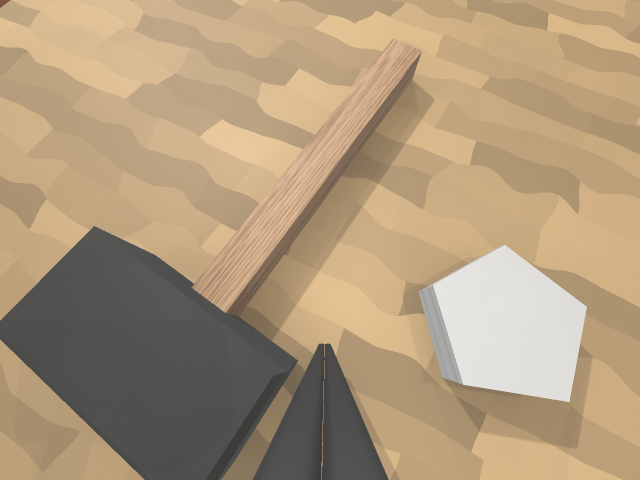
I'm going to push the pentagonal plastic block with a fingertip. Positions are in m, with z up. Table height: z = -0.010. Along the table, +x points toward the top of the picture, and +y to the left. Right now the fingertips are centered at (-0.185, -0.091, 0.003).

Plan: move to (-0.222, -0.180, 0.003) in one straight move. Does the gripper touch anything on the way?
No.
